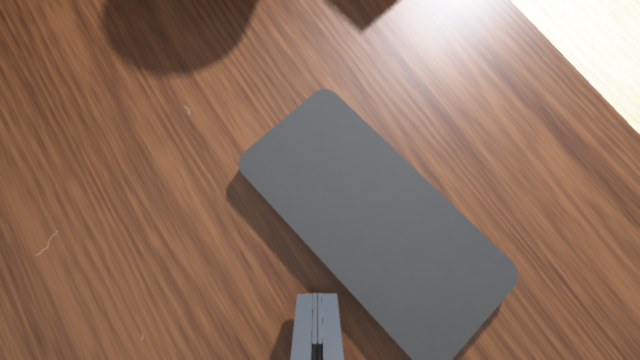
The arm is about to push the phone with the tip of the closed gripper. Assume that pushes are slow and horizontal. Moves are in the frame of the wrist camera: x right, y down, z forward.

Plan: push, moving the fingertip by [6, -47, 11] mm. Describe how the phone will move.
It slides, and turns clockwise by about 20° (seen from above).

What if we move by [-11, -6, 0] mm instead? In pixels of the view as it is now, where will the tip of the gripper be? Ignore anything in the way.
[297, 291]

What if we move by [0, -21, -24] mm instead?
[316, 278]

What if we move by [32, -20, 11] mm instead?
[371, 260]

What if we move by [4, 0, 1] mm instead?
[324, 301]
